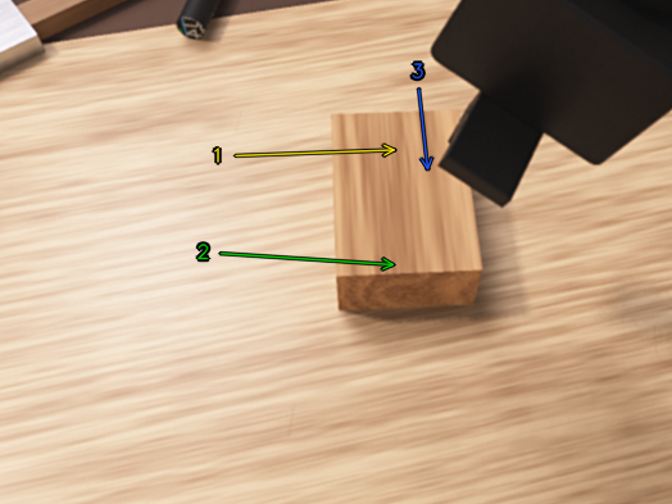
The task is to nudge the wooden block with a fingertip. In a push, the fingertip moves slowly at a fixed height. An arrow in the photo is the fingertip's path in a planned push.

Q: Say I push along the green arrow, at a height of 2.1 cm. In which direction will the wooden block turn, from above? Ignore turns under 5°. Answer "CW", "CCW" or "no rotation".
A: CCW
